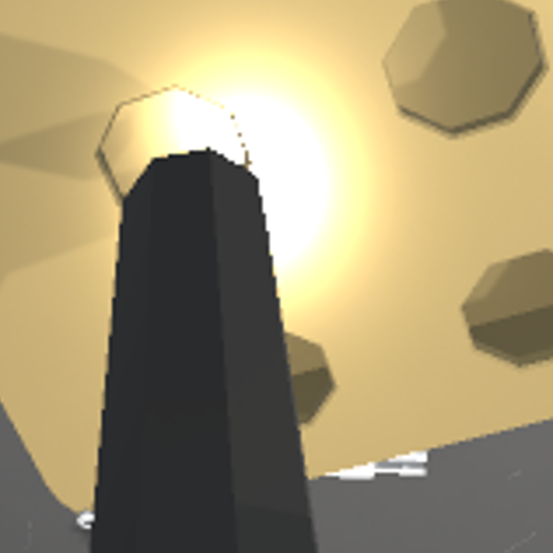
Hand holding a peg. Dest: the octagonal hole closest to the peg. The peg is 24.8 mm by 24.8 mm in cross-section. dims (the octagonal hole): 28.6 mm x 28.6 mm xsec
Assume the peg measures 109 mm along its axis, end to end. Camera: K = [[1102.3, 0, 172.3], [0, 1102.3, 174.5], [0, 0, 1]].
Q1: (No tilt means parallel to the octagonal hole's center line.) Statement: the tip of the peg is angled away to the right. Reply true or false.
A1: false
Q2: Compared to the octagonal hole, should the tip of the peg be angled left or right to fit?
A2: Right.
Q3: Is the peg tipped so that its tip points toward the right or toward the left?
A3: Its tip points toward the left.
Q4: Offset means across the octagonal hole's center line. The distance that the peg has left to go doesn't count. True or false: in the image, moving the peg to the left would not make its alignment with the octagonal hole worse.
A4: True
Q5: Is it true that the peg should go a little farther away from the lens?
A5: Yes
